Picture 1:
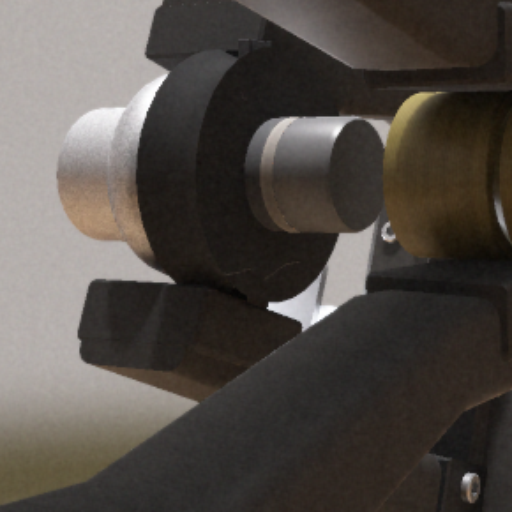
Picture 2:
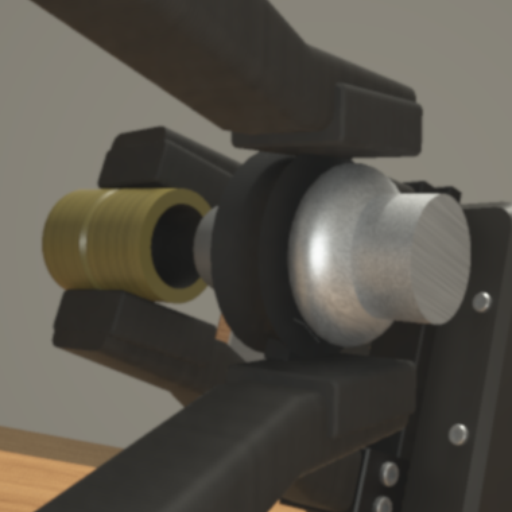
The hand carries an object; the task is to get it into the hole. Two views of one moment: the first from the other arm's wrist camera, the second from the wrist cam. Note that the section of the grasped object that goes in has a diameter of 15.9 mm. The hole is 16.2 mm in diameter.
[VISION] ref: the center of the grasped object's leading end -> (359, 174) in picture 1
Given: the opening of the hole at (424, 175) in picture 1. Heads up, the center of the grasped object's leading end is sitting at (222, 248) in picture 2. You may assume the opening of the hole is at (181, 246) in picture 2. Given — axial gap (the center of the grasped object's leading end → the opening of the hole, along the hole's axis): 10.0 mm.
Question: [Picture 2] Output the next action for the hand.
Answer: It's lined up and straight, so slide it straight in.
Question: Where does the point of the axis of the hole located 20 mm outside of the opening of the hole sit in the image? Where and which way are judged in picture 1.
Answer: (298, 174)
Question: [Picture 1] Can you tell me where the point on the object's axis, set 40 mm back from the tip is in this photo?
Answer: (130, 174)
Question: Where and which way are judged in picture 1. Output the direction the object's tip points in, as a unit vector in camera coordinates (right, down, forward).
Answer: [0.91, 0.00, -0.42]
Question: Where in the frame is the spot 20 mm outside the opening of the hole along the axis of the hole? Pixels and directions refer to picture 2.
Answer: (265, 249)
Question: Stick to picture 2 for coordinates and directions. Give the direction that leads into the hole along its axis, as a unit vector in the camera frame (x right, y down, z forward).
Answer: [-0.82, -0.03, 0.57]
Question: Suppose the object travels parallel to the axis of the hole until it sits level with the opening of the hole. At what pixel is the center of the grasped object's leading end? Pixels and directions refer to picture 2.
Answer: (181, 246)
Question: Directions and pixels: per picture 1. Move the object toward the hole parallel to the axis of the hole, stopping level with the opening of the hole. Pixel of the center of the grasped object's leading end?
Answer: (424, 175)
